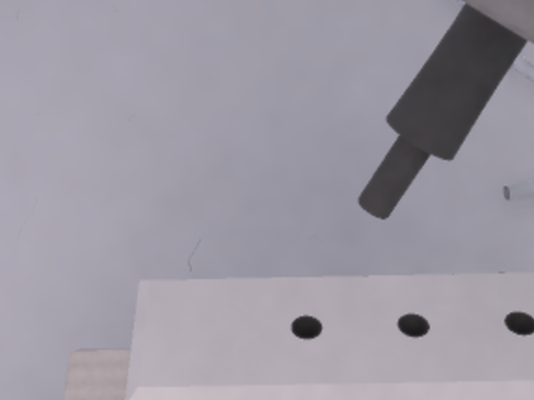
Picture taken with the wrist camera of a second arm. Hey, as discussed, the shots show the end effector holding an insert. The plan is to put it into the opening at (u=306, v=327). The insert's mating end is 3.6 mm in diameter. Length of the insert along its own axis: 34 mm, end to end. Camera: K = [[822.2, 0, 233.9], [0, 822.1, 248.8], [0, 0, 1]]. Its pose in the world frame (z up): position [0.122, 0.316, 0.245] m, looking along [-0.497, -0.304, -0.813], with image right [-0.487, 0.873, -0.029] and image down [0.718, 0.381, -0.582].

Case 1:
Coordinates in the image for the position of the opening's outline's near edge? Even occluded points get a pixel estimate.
(305, 339)
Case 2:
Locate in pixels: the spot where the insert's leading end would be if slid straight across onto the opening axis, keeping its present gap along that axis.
(312, 192)
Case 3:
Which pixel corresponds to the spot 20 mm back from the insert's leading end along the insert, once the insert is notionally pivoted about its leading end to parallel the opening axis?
(391, 30)
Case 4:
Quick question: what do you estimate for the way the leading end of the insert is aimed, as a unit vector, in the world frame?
[0.56, -0.24, -0.79]
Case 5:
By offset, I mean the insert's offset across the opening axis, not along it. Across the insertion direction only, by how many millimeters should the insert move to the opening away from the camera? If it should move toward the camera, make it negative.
+2.0 mm
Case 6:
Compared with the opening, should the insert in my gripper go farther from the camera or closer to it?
It should go farther from the camera.
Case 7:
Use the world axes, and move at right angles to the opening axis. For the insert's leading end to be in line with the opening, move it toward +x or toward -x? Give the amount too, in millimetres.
+x, 0.5 mm
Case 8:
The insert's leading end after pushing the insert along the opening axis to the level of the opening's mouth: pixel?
(357, 344)
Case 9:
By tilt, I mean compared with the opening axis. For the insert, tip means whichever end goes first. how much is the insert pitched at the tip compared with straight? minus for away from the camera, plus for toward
+18.4°
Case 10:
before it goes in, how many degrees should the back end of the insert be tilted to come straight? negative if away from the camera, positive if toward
+18.4°
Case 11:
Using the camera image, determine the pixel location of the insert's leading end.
(372, 208)
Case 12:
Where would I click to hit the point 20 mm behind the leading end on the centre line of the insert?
(488, 34)
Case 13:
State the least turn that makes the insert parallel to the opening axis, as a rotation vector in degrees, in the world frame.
[19, 25, 6]
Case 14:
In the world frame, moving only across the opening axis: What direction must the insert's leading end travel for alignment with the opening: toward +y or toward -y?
-y
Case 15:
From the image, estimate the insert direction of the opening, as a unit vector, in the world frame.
[0.17, 0.10, -0.98]
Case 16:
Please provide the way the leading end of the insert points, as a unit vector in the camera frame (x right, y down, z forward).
[-0.46, 0.78, 0.44]
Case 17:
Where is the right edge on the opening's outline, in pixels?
(322, 328)
